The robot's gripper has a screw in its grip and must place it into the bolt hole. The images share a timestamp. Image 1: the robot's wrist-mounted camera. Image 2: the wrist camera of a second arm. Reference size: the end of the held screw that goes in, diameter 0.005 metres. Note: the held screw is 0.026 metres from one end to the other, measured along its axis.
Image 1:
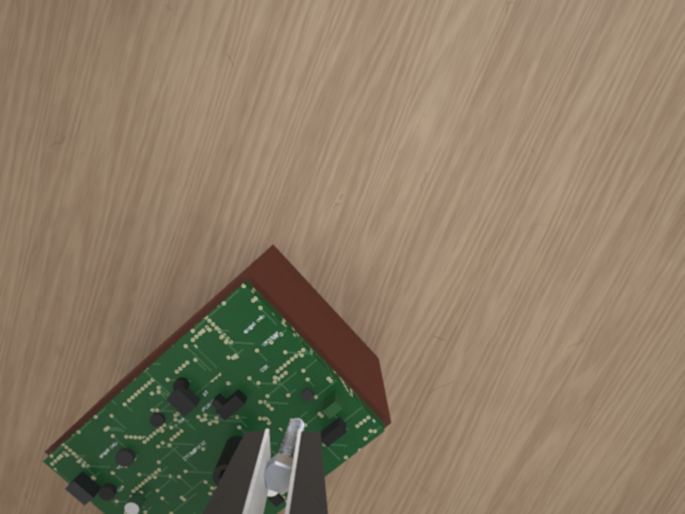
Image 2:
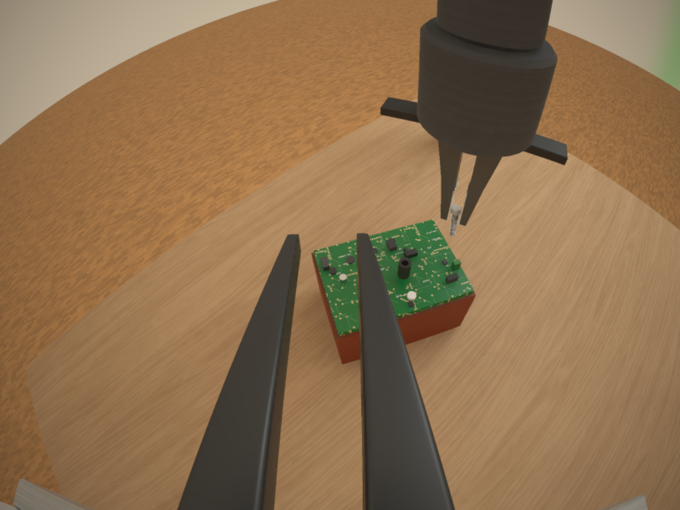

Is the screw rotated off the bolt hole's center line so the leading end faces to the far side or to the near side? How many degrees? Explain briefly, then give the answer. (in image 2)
If it were straight, the screw would be seen about 42° from end-on
It's seen about 49° from end-on
Its back end leans 49 - 42 = 7° to the far side, so its leading end points to the near side
=> 7° to the near side
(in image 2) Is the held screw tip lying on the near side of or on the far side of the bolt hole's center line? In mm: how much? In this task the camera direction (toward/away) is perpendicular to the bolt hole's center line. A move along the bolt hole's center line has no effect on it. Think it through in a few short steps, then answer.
Image 2: leading end at [452, 233], bolt hole at [405, 262]
Image 1: leading end at [297, 425], bolt hole at [226, 477]
Let g be the gap along the axis, d the offset away from image 2's camera, and s the offset to the right in image 2
s ≈ 31.2 mm
In image 2 it looks 27.2 mm out along the axis: 0.59 g + 0.81 d - 0.08 s = 27.2
In image 1 it looks -19.1 mm out along the axis: 0.68 g - 0.65 d - 0.35 s = -19.1
Solving: g = 13.6 mm, d = 26.8 mm
=> 26.8 mm to the far side
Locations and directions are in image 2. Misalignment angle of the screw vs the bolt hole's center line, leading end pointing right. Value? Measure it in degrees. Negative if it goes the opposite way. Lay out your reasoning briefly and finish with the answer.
Leading end at [452, 233]
20 mm back along its center line: [455, 214]
If it were straight, that would be at [456, 216]
The difference has a component of 1.3 px left
At about 1.33 px/mm, that's 1.3 / 1.33 = 1.0 mm
Its back end leans asin(1.0 / 20) = 3° that way, so its leading end points right
=> +3
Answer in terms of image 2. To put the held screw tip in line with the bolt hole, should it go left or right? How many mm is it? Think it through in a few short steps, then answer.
Leading end at [452, 233], bolt hole at [405, 262]
Gap along the axis ≈ 13.6 mm
Pushed straight in, it lands at [449, 244]
Its miss has a component of 39.1 px right
Scale that way ≈ 1.25 px/mm
Offset = 39.1 / 1.25 = 31.3 mm
=> 31.3 mm left
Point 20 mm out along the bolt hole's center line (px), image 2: [407, 246]
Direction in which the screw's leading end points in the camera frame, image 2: [0.09, 0.69, 0.71]
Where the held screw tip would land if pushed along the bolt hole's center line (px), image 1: [301, 401]
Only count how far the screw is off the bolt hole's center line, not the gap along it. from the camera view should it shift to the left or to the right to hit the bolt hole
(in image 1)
to the left
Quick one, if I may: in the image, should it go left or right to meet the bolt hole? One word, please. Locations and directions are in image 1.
left
